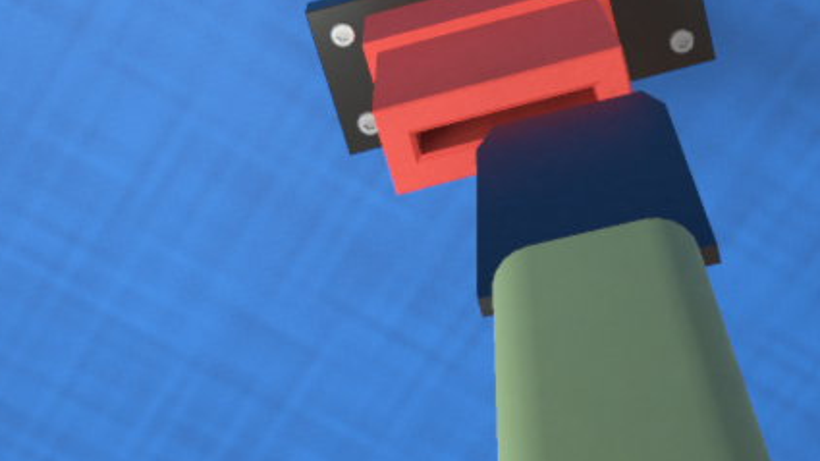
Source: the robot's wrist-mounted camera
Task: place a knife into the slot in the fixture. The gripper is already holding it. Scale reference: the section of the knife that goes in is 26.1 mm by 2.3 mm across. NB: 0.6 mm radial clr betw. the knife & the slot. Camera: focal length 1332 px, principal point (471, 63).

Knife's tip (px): (568, 112)
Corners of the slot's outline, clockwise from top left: (414, 135), (596, 87), (601, 110), (421, 157)
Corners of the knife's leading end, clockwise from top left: (493, 126), (641, 90), (643, 97), (495, 133)
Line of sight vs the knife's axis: 22°
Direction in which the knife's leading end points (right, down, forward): [0.00, -0.34, 0.94]
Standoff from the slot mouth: 7.7 mm
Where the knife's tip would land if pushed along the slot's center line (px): (562, 94)
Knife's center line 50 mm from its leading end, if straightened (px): (621, 273)
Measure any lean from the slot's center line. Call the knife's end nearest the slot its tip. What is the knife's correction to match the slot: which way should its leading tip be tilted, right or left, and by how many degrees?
Left, 3 degrees
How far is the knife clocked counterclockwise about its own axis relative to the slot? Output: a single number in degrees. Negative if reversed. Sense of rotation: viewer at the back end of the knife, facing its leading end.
0
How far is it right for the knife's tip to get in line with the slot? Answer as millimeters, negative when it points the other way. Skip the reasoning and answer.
-8.7
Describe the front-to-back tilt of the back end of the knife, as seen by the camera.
Leaning away from the camera
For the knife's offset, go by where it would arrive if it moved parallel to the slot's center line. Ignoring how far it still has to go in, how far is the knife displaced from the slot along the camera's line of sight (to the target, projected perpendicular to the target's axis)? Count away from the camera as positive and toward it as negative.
-2.1 mm
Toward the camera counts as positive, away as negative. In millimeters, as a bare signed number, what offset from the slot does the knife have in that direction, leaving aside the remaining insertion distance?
2.1
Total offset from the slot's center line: 8.9 mm
